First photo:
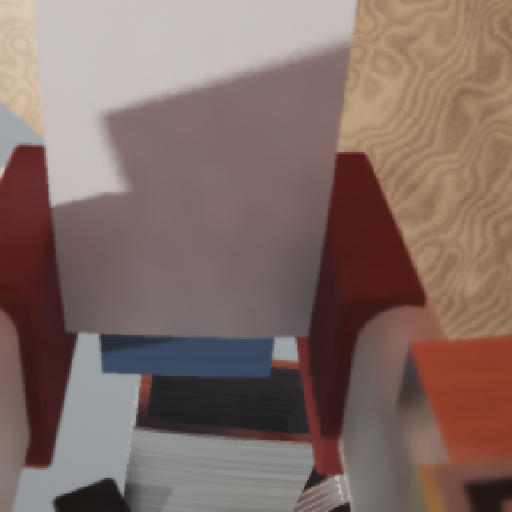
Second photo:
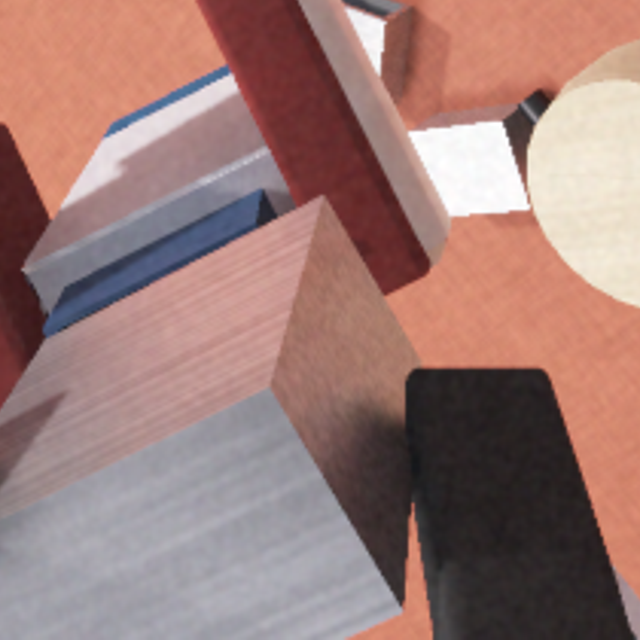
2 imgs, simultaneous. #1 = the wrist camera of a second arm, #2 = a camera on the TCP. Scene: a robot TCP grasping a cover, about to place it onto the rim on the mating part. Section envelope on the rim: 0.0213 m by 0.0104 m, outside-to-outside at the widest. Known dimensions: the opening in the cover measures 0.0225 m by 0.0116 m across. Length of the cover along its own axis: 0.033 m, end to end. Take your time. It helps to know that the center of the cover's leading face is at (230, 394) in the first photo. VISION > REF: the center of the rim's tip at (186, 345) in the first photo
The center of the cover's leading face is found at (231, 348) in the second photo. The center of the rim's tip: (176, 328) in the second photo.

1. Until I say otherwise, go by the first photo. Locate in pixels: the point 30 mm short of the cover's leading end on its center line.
(202, 492)
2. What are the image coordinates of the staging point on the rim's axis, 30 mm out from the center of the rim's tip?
(184, 461)
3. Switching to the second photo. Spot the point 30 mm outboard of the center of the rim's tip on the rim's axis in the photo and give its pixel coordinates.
(128, 490)
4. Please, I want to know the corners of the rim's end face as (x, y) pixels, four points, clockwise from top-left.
(41, 329), (255, 222), (311, 327), (98, 432)
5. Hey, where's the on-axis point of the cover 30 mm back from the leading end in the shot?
(154, 563)
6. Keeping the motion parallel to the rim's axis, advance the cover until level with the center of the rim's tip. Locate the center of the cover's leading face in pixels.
(240, 298)
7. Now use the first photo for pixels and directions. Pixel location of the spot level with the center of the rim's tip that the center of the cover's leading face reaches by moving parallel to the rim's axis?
(234, 345)
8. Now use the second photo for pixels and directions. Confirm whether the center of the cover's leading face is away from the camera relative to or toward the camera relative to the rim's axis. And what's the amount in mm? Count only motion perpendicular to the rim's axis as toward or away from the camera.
Toward, 4 mm
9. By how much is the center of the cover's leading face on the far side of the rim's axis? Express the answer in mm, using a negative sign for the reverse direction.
-4
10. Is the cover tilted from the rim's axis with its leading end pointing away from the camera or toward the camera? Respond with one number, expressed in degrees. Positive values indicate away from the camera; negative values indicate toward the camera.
-4.4
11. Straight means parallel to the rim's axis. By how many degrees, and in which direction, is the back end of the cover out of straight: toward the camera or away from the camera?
4.4°, away from the camera
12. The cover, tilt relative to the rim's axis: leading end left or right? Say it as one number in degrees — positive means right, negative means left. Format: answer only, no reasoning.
+3.9
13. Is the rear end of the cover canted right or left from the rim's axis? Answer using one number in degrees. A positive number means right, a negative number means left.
-3.9
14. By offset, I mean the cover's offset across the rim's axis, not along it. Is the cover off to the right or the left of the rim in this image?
The right
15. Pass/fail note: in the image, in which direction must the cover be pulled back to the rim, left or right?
Left
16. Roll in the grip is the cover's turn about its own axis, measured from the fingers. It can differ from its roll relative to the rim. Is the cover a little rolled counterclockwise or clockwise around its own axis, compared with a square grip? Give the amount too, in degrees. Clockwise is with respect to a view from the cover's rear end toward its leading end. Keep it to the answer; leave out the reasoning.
Counterclockwise, 30.5°
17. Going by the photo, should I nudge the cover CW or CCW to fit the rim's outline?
Nudge it 2.4° CW.
